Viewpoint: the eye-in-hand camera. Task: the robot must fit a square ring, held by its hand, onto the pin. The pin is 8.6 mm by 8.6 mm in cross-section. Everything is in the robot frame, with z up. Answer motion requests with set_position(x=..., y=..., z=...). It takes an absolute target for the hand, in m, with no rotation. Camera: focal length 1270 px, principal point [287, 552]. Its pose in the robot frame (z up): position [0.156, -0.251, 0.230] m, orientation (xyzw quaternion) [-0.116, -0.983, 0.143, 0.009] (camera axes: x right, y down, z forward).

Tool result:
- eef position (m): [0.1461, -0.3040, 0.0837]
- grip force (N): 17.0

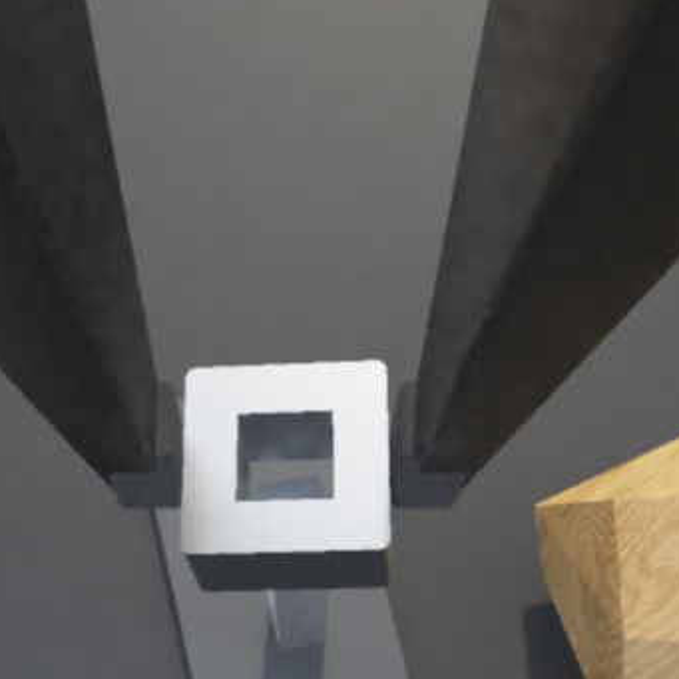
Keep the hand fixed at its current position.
set_position(x=0.1461, y=-0.3040, z=0.0837)

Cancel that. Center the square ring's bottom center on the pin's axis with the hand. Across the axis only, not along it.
set_position(x=0.1461, y=-0.3043, z=0.0837)

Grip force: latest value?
17.0 N
